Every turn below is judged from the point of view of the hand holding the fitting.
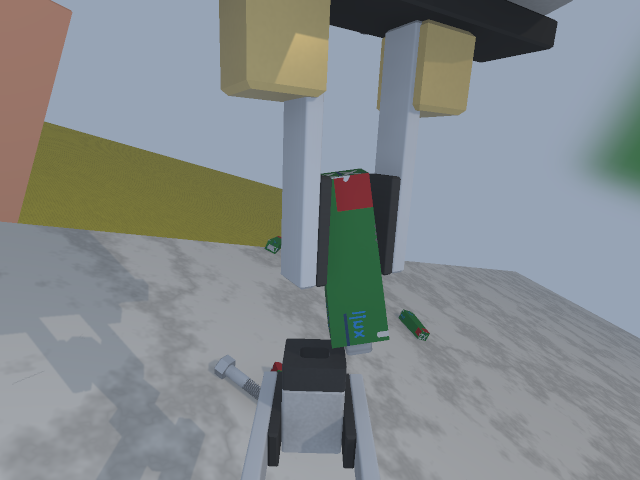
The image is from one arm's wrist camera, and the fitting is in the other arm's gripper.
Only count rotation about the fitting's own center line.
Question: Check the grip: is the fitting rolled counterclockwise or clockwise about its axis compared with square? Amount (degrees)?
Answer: clockwise, 27°
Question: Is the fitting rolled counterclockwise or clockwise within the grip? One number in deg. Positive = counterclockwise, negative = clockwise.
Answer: -27
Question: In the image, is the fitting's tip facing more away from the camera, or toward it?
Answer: away
